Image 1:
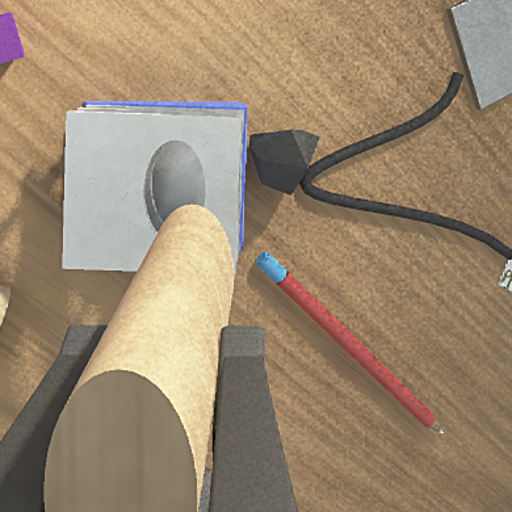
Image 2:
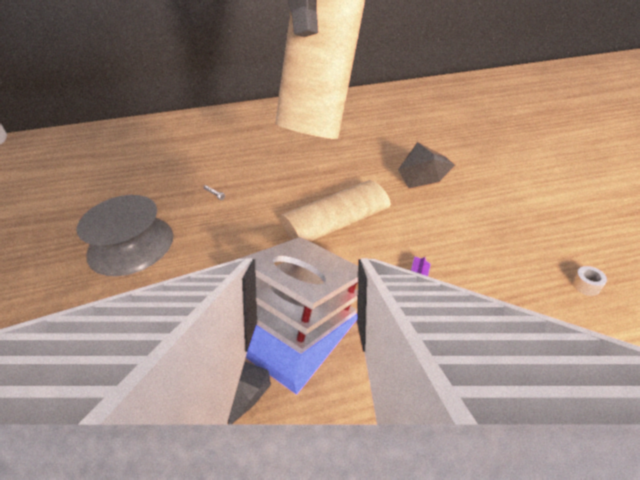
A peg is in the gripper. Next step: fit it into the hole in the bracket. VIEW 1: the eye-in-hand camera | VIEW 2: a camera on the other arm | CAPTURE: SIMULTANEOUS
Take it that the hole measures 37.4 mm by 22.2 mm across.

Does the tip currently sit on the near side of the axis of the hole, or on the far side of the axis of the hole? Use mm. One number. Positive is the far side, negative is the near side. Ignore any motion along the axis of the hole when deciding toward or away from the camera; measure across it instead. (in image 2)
-9.7

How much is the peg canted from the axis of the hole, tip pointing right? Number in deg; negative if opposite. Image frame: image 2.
2

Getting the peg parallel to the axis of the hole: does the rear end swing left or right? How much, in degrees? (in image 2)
Right, 2°

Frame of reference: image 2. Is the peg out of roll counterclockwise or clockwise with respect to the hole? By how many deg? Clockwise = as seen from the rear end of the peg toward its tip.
Counterclockwise, 2°

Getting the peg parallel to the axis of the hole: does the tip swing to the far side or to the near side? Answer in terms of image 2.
Far side
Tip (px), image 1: (192, 275)
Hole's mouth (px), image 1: (174, 192)
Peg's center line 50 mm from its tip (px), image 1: (161, 368)
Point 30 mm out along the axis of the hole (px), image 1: (162, 209)
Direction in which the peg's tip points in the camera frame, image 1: [0.01, -0.09, 1.00]
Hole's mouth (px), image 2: (298, 269)
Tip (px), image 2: (305, 130)
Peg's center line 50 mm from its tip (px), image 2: (323, 21)
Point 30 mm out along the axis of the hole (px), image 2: (309, 224)
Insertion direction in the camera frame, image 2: [-0.21, 0.90, 0.37]
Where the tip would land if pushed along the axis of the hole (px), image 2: (276, 272)
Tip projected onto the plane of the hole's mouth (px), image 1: (215, 207)
